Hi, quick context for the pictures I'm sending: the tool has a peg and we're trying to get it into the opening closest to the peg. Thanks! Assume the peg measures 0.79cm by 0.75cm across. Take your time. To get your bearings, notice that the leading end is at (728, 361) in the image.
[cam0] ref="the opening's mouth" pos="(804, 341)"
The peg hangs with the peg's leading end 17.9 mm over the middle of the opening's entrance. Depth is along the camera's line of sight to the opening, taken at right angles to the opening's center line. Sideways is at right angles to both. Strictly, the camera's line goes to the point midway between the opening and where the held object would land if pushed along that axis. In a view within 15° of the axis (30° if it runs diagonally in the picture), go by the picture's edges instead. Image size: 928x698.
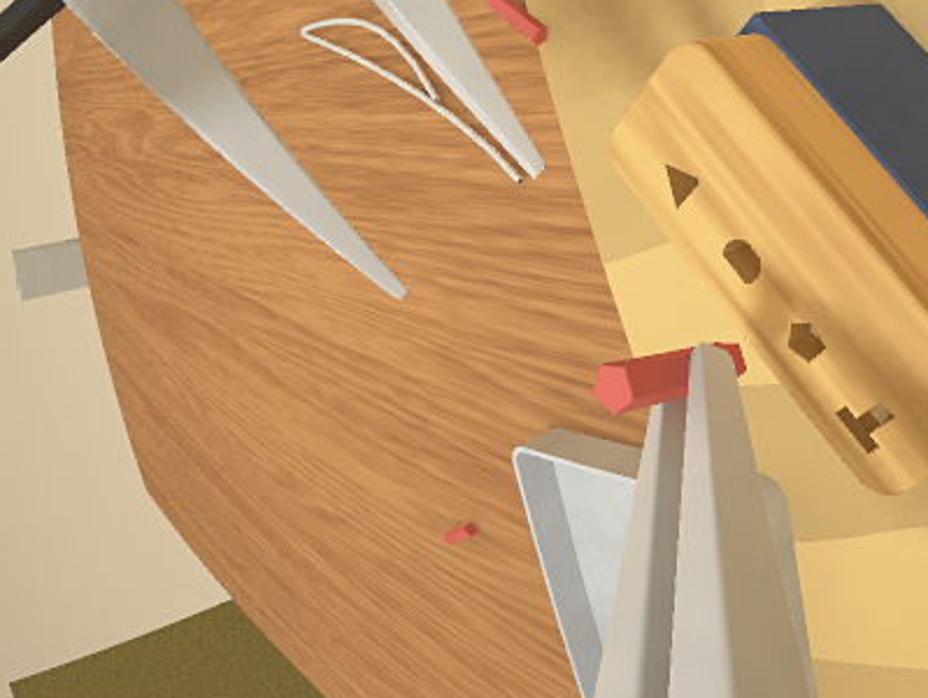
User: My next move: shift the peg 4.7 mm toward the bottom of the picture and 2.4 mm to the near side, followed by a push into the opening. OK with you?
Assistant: No. Tilt the peg's back end 10° toward the bottom of the picture and 11° to the far side, pivoting on its leading end. Then make that move, and guide it straight in.
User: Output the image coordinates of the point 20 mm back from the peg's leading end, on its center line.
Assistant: (657, 378)
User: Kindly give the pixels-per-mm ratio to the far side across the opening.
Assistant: 4.2
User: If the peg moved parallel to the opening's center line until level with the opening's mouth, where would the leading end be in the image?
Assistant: (783, 327)
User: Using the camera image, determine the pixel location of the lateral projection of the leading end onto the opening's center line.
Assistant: (751, 378)
